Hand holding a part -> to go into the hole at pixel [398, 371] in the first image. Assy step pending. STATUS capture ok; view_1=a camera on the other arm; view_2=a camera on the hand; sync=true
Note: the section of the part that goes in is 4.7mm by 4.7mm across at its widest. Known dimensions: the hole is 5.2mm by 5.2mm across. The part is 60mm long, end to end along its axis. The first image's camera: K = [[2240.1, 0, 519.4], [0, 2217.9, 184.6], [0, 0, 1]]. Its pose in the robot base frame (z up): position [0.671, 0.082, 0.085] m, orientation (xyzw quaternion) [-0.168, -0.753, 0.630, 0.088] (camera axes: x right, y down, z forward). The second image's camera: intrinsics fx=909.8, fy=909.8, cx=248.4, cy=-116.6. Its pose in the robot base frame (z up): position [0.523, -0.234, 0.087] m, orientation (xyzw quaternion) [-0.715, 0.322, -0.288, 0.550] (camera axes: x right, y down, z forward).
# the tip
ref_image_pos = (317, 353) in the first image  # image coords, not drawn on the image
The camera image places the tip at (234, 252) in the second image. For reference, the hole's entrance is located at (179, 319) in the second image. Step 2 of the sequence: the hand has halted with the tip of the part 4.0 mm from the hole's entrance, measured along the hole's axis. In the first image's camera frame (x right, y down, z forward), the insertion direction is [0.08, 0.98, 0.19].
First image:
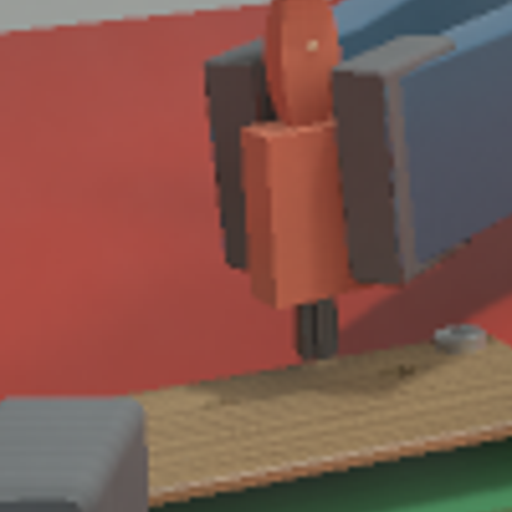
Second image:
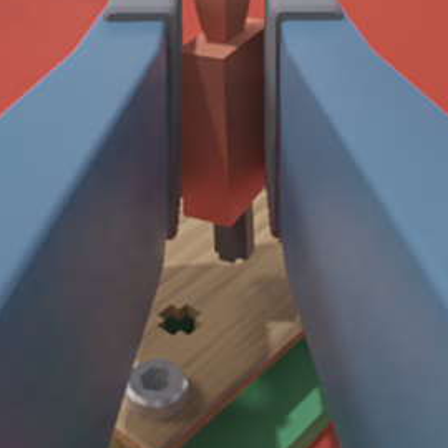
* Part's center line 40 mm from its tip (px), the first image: (301, 31)
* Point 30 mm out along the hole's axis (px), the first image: (376, 132)
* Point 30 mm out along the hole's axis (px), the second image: (190, 89)
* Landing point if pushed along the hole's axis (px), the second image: (232, 279)
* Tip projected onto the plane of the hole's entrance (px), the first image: (320, 385)
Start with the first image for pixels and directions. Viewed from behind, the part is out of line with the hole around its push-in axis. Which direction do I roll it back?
Clockwise
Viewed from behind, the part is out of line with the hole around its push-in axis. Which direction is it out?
Counterclockwise
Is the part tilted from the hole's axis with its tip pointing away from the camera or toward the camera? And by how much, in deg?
Away, 5°
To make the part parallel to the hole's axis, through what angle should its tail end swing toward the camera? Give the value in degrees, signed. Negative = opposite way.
-5
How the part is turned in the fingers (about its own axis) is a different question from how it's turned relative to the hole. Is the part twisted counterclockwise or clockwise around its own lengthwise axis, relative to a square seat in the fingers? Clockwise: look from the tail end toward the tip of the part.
Clockwise
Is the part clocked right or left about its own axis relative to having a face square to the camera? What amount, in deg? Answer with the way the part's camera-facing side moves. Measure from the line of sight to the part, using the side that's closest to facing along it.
Can't tell exactly from this view: probably between 2° left and 59° right. A closer look or another angle would help.
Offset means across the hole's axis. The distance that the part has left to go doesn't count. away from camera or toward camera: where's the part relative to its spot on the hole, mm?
toward camera, 2.7 mm
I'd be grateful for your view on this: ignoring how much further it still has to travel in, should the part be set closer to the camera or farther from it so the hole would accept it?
farther
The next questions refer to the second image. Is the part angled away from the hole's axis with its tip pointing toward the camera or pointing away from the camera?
Toward
